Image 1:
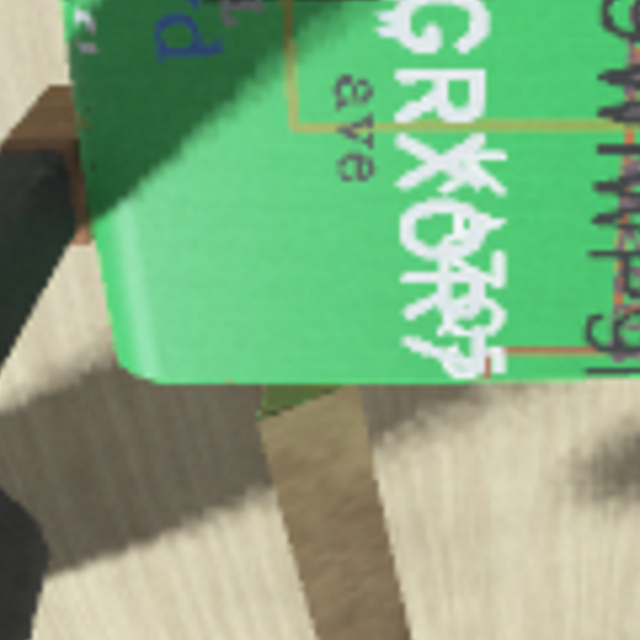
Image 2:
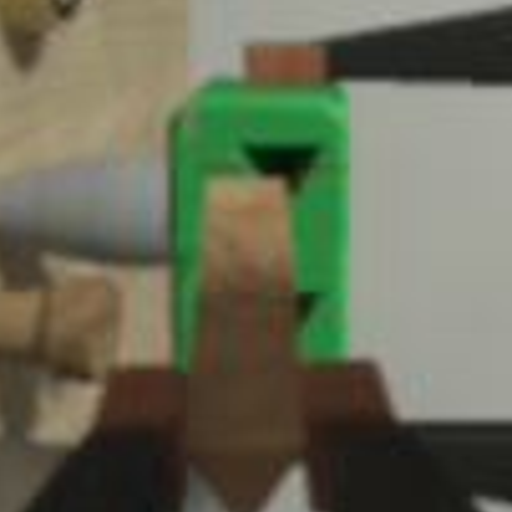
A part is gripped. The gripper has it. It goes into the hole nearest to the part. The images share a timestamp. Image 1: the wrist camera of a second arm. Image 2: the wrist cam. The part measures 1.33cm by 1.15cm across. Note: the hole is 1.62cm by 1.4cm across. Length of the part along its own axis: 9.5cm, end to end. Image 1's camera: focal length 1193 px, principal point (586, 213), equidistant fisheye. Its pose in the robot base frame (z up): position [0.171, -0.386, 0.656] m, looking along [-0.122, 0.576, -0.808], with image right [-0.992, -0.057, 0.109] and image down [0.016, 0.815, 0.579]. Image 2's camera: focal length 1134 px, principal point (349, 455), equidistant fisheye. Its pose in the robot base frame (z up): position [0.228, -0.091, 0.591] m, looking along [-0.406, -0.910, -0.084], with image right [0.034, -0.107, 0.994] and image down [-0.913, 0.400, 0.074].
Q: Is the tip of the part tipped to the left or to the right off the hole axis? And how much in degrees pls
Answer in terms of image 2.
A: 4 deg left
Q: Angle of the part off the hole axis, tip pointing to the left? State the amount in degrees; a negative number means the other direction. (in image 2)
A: 4
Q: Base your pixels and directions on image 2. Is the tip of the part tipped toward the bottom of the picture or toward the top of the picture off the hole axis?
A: up
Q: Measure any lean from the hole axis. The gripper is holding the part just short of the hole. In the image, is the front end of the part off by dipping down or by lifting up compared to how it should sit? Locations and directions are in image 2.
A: up
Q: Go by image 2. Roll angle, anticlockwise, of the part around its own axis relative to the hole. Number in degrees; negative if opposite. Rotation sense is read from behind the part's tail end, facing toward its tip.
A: -1
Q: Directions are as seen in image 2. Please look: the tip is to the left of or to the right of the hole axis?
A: left
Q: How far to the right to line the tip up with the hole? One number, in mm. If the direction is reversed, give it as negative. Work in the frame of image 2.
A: 5.2
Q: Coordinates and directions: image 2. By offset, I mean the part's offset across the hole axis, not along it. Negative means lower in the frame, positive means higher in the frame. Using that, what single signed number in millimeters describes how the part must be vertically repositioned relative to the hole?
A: +2.8 mm
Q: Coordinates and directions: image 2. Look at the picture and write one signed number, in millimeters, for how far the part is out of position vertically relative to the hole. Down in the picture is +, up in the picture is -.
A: +2.8 mm
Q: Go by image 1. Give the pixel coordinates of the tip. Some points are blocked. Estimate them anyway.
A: (294, 386)
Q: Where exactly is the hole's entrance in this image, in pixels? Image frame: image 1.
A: (253, 322)
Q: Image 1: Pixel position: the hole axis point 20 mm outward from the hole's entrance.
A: (272, 461)
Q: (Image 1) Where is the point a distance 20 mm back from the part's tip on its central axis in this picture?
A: (324, 515)
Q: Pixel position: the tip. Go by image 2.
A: (246, 199)
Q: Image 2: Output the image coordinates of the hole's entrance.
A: (278, 171)
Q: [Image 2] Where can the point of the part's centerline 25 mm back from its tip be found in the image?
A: (245, 246)
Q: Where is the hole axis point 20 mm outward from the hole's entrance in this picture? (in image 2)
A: (273, 190)
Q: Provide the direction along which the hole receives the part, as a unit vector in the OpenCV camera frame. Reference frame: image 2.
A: [-0.02, -0.41, 0.91]
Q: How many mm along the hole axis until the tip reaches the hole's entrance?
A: 12.6 mm
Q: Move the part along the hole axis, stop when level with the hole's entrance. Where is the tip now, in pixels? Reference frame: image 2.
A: (251, 186)
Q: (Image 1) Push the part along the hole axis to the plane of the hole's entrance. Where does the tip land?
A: (284, 297)
